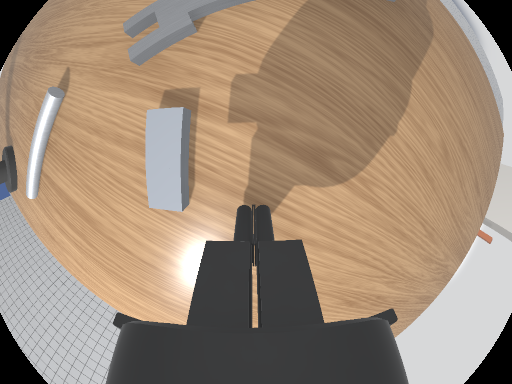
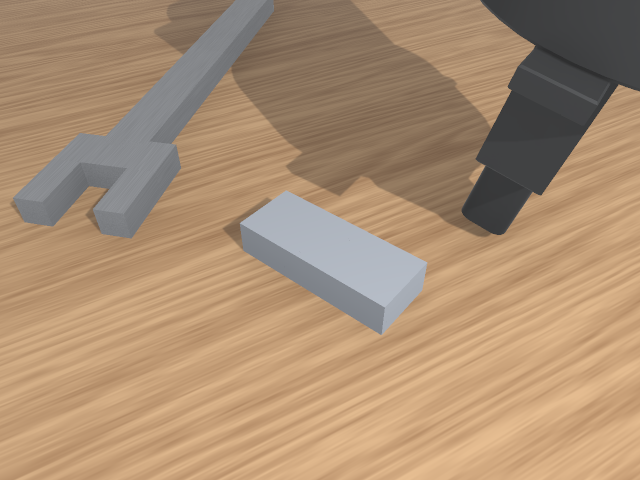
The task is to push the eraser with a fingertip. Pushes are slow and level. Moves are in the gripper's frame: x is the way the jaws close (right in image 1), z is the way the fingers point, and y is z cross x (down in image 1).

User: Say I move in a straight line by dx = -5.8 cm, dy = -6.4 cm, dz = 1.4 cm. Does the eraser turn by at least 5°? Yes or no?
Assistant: Yes

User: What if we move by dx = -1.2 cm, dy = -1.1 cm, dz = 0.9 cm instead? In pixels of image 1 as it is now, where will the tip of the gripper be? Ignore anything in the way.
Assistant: [234, 192]

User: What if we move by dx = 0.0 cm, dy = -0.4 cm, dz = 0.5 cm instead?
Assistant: [253, 206]
